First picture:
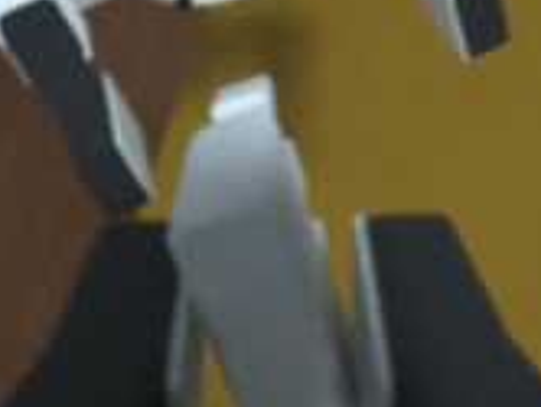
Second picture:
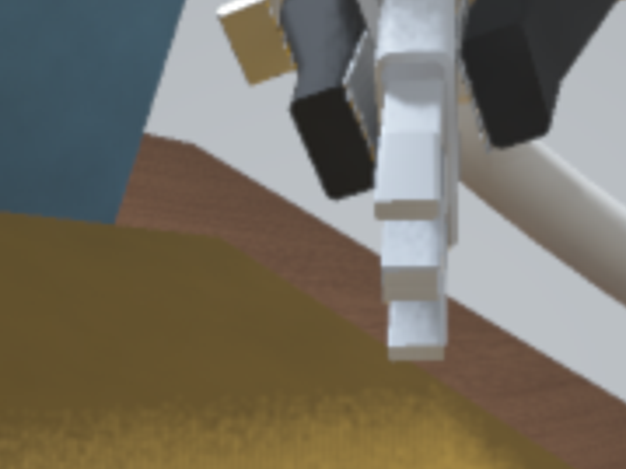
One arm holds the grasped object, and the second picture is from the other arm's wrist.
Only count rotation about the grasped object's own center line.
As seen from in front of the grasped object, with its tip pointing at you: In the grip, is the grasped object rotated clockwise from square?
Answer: Yes

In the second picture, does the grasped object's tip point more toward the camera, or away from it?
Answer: Toward

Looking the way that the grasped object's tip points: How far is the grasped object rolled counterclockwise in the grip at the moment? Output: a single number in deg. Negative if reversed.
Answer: 18

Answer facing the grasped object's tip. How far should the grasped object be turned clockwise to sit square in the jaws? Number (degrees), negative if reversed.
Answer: -18

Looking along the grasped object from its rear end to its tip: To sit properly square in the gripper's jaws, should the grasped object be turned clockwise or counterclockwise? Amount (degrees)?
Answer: Clockwise, 18°

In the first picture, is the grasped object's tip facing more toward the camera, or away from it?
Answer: Away
